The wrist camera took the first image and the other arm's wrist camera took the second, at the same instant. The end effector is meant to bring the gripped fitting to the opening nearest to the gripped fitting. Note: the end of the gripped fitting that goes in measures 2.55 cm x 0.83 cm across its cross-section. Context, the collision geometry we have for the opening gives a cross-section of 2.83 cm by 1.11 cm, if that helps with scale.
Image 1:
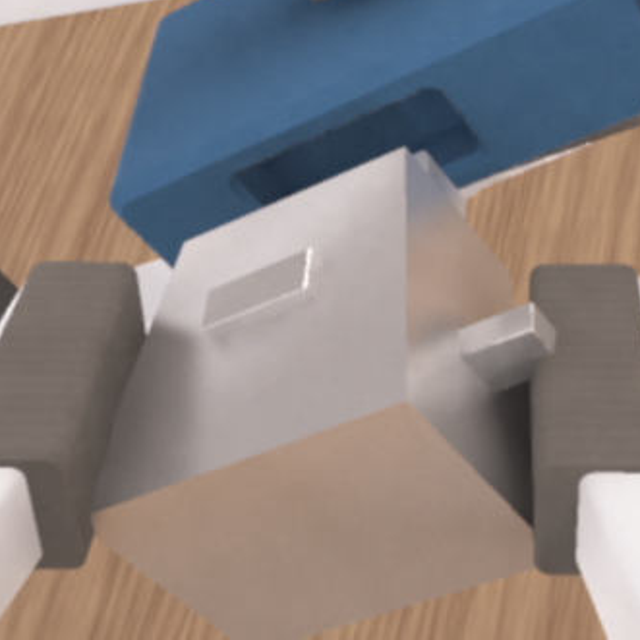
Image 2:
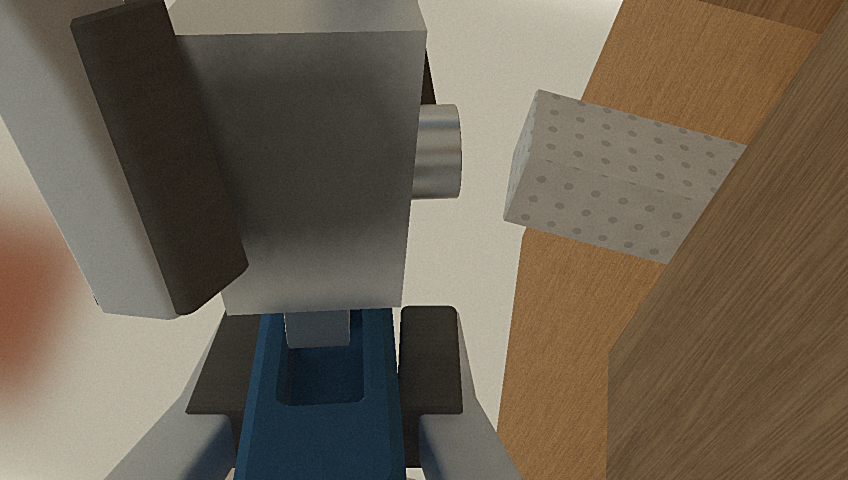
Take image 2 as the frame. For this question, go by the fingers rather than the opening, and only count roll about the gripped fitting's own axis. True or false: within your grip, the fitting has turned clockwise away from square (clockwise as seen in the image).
False
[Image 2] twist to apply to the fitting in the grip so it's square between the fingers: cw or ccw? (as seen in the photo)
cw
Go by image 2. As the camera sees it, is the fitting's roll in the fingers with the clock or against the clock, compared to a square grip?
against the clock
